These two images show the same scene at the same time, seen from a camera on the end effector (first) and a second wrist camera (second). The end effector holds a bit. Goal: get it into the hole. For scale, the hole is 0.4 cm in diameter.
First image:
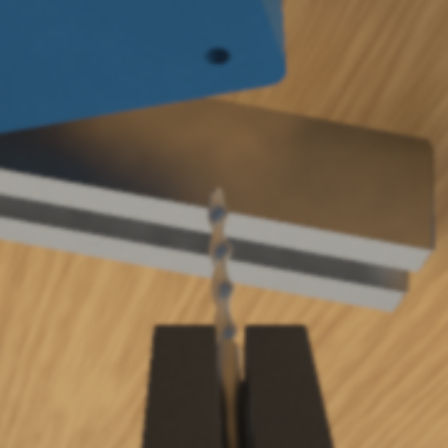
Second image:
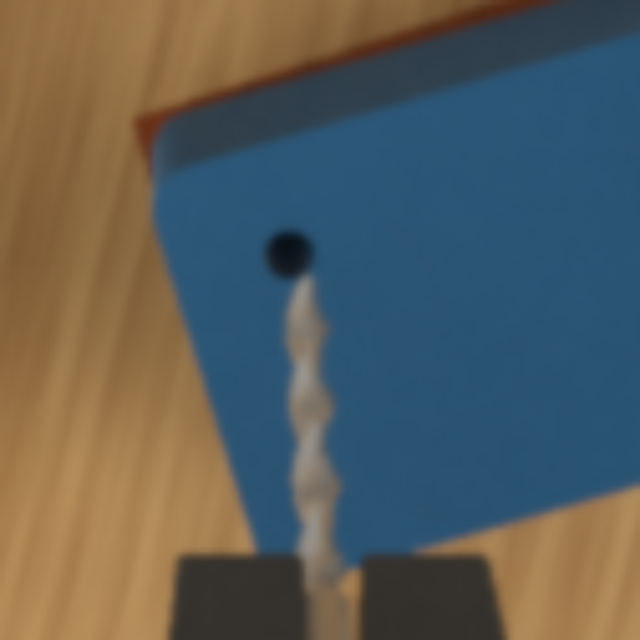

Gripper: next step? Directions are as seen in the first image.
Swing the bit's tail end 19° away from the camera, pivoting on its leading end. Shift the bit 3.8 mm towards the camera. Then push it straight in.
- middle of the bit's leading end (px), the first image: (217, 196)
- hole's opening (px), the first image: (217, 56)
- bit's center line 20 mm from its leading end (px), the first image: (223, 289)
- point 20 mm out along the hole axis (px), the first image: (218, 163)
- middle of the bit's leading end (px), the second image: (306, 293)
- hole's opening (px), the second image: (289, 254)
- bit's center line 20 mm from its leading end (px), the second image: (318, 485)
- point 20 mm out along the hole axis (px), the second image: (302, 334)
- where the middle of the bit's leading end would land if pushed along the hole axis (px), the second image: (290, 207)
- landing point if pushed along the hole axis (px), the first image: (216, 72)
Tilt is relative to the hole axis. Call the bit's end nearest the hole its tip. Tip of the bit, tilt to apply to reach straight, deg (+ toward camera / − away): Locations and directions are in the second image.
-19°
